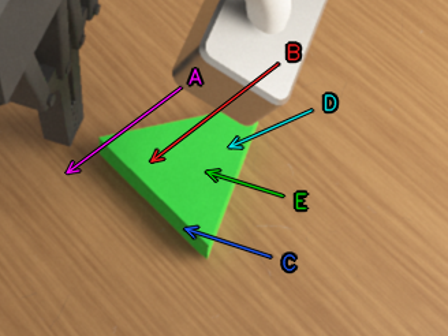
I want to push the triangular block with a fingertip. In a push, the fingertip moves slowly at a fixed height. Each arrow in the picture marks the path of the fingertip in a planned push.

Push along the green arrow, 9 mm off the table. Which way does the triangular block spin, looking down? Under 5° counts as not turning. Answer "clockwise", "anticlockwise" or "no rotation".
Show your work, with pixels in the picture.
The push goes from [283, 196] to [207, 172].
In the picture, it goes mostly left.
The center of mass is at [189, 168].
The push's line passes through the center of mass.
Pushing left, through the center of mass, slides it with almost no turn.
Answer: no rotation
